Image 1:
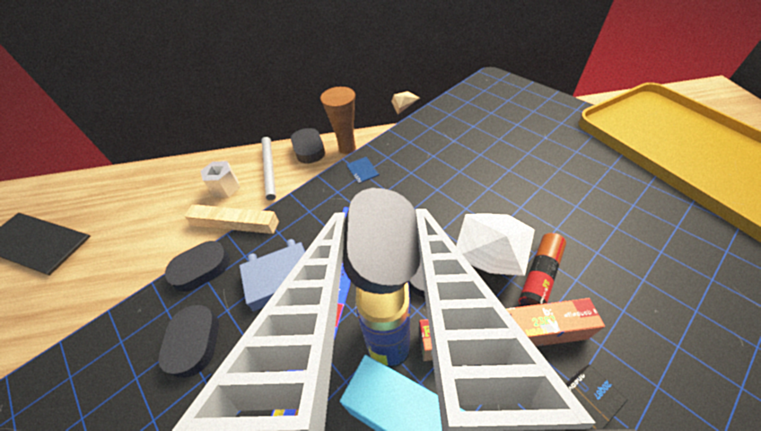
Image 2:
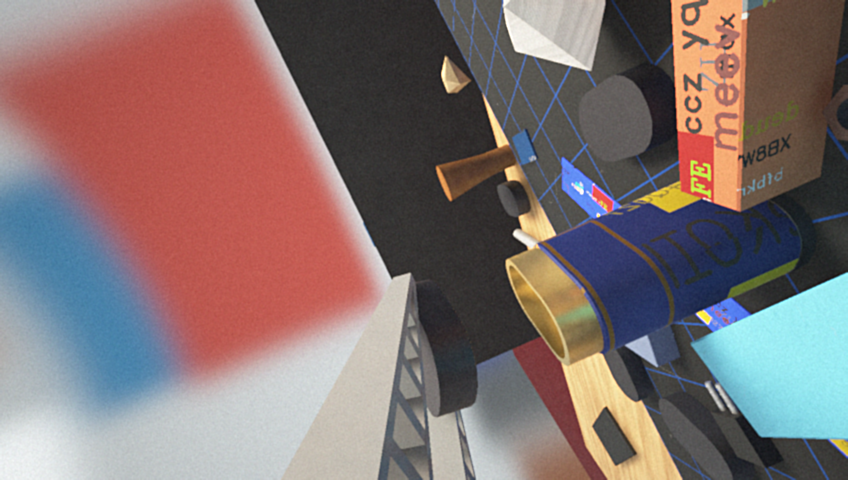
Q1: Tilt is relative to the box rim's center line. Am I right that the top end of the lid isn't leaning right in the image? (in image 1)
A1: No

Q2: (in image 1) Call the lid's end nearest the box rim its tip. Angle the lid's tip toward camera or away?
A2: toward

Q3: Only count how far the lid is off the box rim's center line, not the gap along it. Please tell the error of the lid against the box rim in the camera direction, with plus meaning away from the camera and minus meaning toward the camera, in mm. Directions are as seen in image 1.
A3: +4 mm

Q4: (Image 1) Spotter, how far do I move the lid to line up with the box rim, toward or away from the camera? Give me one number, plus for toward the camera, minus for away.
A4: +4 mm
